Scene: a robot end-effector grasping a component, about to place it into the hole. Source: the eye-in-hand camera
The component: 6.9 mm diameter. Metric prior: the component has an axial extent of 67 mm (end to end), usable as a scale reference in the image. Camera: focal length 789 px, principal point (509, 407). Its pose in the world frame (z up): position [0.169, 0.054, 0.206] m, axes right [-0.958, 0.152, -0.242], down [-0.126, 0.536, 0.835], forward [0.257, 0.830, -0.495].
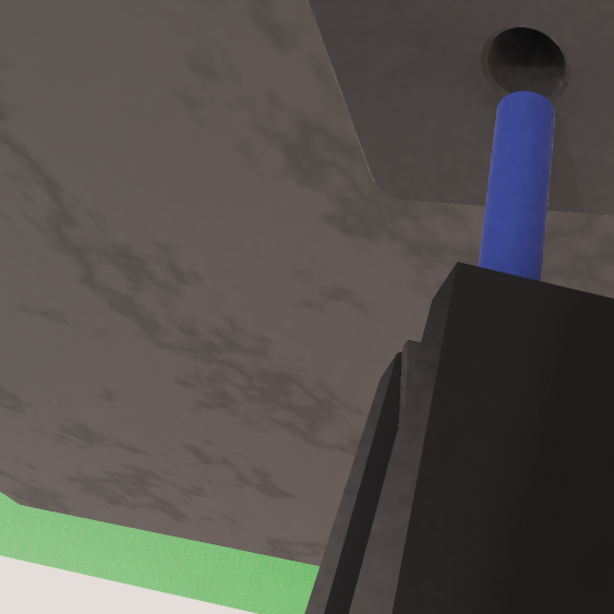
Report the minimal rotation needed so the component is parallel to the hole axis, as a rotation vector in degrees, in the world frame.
[9, 8, 0]
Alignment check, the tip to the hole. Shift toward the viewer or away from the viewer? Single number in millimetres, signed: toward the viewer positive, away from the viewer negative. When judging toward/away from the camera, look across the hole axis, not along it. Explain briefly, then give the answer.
Tip at (526, 113), hole at (525, 68)
Gap along the axis ≈ 2.7 mm
Pushed straight in, it lands at (531, 98)
Its miss has a component of 25.3 px away from the viewer
Scale that way ≈ 7.16 px/mm
Offset = 25.3 / 7.16 = 3.5 mm
Answer: +3.5
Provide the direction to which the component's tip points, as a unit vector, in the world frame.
[0.13, -0.16, -0.98]
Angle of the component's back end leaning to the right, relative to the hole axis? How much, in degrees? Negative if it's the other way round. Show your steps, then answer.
Tip at (526, 113)
10 mm back along its center line: (519, 182)
If it were straight, that would be at (505, 171)
The difference has a component of 16.7 px to the right
At about 8.99 px/mm, that's 16.7 / 8.99 = 1.9 mm
Its back end leans asin(1.9 / 10) = 11° that way, so its tip points to the left
Answer: +11
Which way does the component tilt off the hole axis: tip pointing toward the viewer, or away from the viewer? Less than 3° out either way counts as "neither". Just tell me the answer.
toward
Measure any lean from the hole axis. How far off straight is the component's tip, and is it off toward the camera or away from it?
5°, toward the camera
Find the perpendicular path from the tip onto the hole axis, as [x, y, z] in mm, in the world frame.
[0.2, -4.0, 0.0]
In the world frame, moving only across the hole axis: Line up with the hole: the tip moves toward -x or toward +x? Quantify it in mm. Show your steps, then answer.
Move to the right ≈ -1.9 mm, along [-0.91, 0.42, 0.00]
Move away from the viewer ≈ -3.5 mm, along [0.42, 0.91, 0.00]
x: -1.9 × -0.91 + -3.5 × 0.42 = 0.3 mm
Answer: +x, 0.3 mm
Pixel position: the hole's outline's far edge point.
(514, 99)
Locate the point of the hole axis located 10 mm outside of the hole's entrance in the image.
(503, 125)
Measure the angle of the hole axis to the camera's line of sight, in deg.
38°
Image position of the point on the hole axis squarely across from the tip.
(519, 83)
